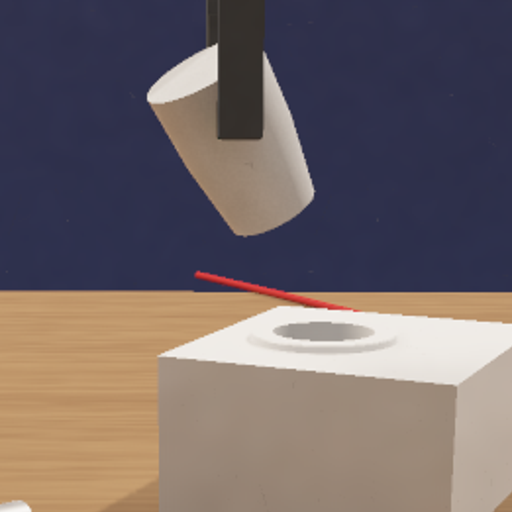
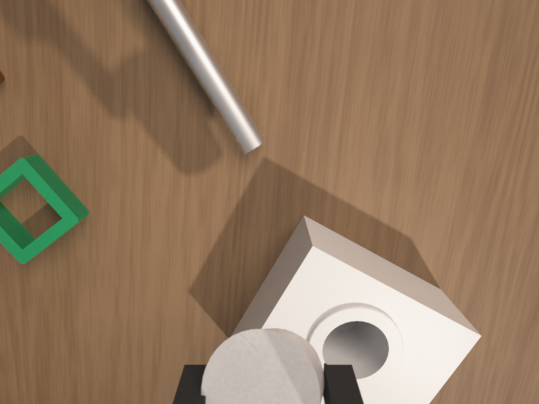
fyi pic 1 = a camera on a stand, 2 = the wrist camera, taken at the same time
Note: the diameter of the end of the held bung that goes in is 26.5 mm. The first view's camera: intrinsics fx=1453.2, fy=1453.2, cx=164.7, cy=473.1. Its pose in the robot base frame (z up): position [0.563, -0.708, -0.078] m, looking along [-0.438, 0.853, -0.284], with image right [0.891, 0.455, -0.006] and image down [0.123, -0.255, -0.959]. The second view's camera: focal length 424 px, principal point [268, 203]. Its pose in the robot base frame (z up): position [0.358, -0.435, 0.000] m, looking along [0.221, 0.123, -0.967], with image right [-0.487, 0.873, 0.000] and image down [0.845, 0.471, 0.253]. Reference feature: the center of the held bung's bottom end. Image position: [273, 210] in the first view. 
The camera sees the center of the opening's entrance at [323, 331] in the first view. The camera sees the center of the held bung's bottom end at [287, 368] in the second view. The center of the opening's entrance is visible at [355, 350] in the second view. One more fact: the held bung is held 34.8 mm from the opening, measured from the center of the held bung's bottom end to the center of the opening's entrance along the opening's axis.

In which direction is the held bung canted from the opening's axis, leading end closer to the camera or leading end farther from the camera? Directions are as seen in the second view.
Farther
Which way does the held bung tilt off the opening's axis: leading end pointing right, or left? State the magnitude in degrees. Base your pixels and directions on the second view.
7° right
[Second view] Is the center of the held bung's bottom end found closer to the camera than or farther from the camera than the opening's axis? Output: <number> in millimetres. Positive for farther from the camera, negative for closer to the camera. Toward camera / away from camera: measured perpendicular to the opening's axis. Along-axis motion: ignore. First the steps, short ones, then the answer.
The second view: leading end at [287, 368], opening at [355, 350]
The first view: leading end at [273, 210], opening at [323, 331]
Let g be the gap along the axis, d the offset away from the second view's camera, and s the offset to the right in the second view
s ≈ -24.7 mm
In the second view it looks -0.7 mm out along the axis: 0.58 g + 0.81 d + 0.09 s = -0.7
In the first view it looks 28.2 mm out along the axis: 0.98 g + 0.07 d + 0.18 s = 28.2
Solving: g = 35.0 mm, d = -23.2 mm
So: -23.2
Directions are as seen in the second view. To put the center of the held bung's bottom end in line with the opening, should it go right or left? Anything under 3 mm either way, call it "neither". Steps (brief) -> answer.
Leading end at [287, 368], opening at [355, 350]
Gap along the axis ≈ 34.8 mm
Pushed straight in, it lands at [283, 312]
Its miss has a component of 62.3 px left
Scale that way ≈ 2.52 px/mm
Offset = 62.3 / 2.52 = 24.7 mm
So: Right
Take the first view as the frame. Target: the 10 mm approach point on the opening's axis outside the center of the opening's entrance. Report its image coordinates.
[324, 293]
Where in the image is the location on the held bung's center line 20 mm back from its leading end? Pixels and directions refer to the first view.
[236, 136]
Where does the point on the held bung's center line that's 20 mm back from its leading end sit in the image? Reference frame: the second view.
[274, 379]
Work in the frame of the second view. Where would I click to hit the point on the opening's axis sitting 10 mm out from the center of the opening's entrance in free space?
[360, 366]
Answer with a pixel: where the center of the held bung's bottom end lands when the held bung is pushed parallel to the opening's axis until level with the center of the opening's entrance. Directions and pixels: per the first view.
[271, 355]
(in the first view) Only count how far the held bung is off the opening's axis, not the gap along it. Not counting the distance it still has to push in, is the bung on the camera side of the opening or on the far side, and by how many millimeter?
On the camera side, 31.0 mm.
